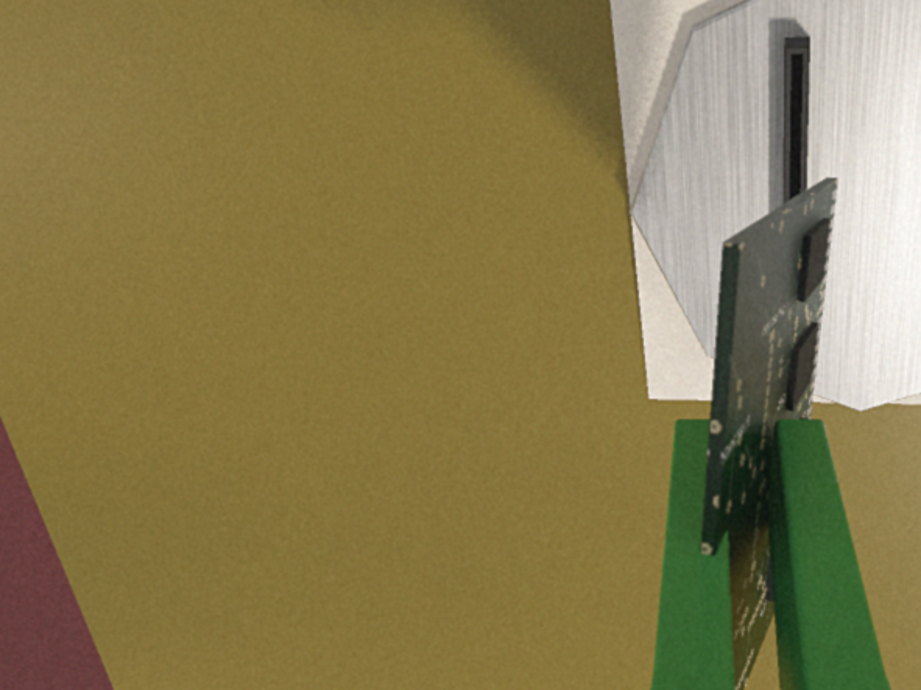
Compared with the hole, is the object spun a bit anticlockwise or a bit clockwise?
clockwise
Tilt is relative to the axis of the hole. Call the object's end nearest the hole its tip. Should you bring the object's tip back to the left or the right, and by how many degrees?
The left, 11°
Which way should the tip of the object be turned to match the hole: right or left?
Left
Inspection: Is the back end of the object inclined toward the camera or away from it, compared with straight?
The back end is inclined 16° toward the camera.
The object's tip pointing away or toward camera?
away
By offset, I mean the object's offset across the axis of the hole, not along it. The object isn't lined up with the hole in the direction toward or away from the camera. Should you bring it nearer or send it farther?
Nearer
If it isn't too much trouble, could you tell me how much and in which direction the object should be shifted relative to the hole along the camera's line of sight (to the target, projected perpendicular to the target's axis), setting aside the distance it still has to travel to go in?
4 mm toward the camera
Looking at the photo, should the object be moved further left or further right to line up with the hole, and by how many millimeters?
Further left, 3 mm
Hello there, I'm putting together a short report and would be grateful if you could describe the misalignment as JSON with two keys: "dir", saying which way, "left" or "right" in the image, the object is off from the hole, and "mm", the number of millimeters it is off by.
{"dir": "right", "mm": 3}
